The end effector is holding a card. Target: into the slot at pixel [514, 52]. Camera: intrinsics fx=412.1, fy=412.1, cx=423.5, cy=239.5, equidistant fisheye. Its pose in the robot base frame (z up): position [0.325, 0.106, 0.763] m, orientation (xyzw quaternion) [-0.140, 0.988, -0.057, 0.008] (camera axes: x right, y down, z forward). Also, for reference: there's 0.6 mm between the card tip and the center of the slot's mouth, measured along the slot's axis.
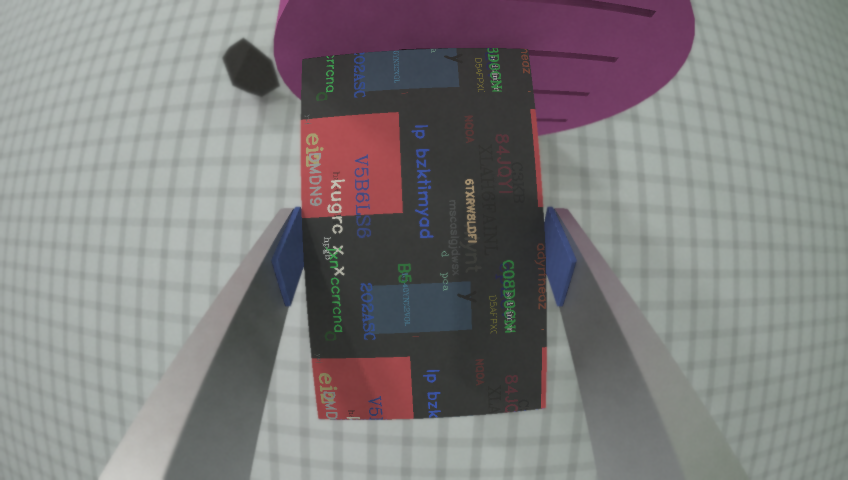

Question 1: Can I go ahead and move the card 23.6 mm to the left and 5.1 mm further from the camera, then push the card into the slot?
No. That move goes the wrong way. Swing the card's tail end 6.8 degrees nearer to the camera, pivoting on its leading end. Shift the card 23.6 mm to the right and 5.1 mm further from the camera. Then slide it straight in.
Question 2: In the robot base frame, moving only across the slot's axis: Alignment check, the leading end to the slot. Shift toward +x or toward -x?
-x
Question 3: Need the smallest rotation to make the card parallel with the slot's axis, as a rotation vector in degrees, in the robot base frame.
[6, 2, -1]
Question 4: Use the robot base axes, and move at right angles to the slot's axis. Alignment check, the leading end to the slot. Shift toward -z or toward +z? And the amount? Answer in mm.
1.8 mm -z
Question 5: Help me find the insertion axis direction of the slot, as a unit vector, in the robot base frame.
[0.31, -0.95, 0.00]
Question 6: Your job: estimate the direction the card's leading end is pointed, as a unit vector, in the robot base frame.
[0.32, -0.94, 0.12]
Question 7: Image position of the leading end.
(415, 49)
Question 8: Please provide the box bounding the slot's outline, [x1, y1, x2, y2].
[399, 49, 618, 62]
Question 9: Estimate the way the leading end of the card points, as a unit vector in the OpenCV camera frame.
[-0.05, -1.00, 0.00]
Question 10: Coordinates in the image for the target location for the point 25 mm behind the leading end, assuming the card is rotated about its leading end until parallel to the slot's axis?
(417, 147)
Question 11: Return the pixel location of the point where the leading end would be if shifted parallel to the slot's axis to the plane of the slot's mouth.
(415, 47)
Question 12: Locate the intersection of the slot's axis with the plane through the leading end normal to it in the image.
(514, 54)
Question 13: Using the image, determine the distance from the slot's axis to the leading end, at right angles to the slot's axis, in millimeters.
24.2
